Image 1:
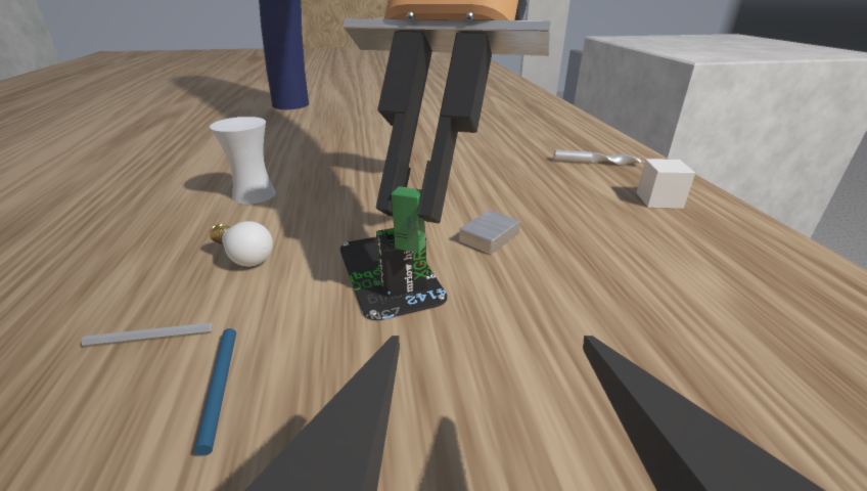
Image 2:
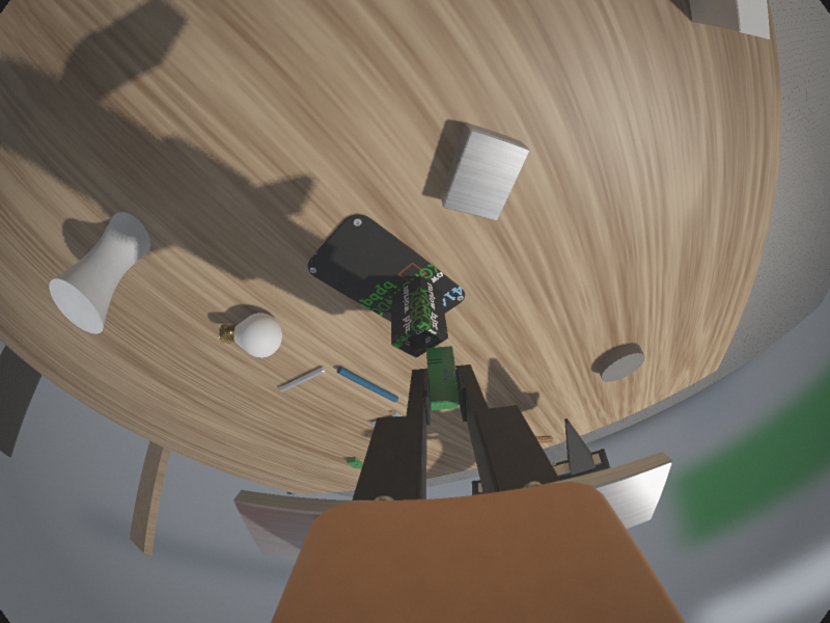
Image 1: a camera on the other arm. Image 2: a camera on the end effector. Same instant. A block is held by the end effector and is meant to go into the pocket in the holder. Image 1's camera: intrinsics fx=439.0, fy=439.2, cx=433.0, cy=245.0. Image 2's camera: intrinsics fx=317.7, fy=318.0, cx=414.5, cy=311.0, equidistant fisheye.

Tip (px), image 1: [410, 246]
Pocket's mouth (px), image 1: [400, 235]
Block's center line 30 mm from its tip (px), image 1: [408, 200]
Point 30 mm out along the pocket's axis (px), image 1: [399, 189]
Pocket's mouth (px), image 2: [419, 341]
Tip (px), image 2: [439, 351]
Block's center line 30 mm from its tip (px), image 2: [443, 397]
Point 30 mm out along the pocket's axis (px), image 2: [423, 388]
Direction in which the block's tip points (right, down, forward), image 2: [-0.03, -0.75, 0.66]
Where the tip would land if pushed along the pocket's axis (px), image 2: [439, 350]
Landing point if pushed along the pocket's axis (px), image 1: [410, 247]
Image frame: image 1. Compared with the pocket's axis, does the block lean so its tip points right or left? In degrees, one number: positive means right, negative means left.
+1
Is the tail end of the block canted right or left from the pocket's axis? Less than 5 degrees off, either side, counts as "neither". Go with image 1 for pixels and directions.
neither
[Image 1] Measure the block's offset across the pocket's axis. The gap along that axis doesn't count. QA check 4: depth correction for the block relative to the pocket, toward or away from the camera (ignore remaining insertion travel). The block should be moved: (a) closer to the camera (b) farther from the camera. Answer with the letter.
b
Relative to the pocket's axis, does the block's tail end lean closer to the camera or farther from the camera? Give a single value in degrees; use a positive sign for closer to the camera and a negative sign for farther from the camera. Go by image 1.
0
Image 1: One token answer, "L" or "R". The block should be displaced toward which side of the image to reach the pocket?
L
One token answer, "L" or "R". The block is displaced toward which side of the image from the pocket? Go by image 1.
R
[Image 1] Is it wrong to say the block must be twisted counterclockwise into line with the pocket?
No
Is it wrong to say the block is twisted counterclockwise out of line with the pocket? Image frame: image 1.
Yes
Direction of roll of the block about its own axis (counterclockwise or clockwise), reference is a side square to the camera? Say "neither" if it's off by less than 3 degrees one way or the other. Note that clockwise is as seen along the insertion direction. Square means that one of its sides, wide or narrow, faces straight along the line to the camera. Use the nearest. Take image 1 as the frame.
Clockwise
